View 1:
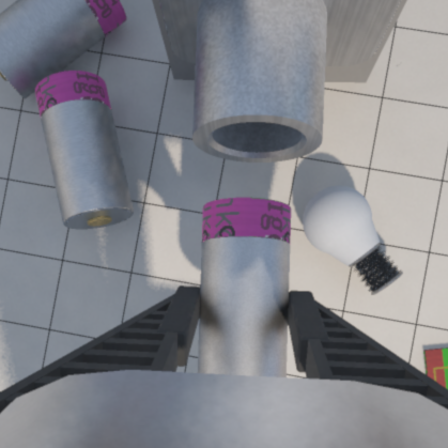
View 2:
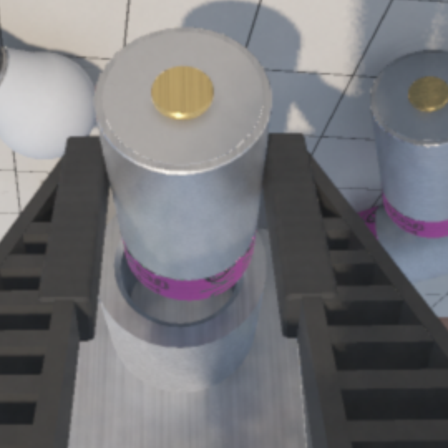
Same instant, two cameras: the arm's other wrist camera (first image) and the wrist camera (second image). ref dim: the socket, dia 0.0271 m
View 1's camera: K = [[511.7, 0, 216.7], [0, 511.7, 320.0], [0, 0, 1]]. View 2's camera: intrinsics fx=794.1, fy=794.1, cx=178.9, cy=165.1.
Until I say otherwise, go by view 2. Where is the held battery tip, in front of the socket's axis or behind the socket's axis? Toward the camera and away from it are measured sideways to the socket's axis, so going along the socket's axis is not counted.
in front
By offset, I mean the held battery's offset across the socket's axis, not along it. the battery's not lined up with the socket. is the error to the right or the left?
to the right
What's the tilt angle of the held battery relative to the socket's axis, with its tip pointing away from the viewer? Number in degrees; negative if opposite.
0
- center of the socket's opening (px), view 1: (256, 141)
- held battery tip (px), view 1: (246, 207)
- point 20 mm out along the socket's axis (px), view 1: (254, 207)
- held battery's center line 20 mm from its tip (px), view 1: (244, 275)
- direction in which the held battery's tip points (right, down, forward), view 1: [0.03, -1.00, 0.02]
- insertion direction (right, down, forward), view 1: [0.04, -1.00, 0.02]
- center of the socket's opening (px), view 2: (180, 263)
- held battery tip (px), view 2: (189, 239)
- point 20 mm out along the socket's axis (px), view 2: (178, 224)
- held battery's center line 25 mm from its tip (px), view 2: (186, 178)
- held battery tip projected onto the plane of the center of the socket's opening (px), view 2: (189, 279)
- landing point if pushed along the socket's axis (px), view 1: (249, 136)
